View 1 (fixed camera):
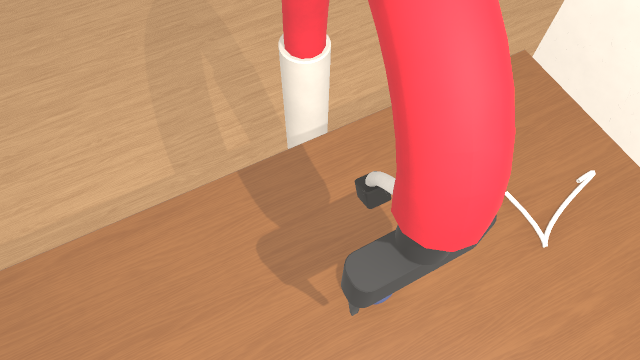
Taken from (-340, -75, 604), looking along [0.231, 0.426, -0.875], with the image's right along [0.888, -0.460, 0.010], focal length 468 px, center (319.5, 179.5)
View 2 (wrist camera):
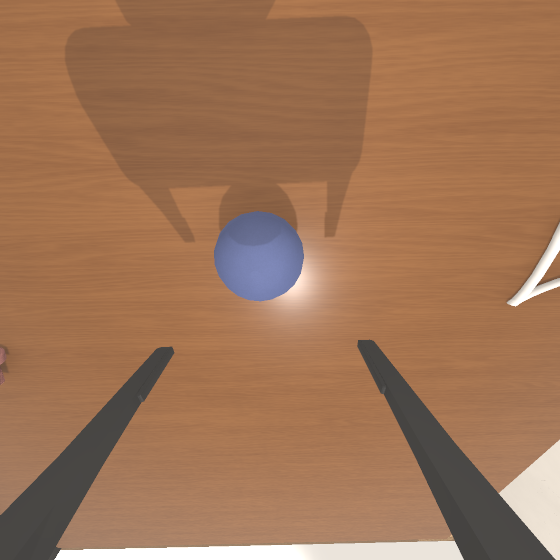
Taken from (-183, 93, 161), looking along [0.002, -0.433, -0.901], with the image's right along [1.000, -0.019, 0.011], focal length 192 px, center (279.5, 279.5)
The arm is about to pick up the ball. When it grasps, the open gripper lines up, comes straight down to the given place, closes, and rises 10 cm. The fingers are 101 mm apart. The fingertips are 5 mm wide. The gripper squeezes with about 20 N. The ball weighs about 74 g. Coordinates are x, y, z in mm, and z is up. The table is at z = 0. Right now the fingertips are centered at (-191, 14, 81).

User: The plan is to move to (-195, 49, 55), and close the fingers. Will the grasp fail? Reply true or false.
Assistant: true
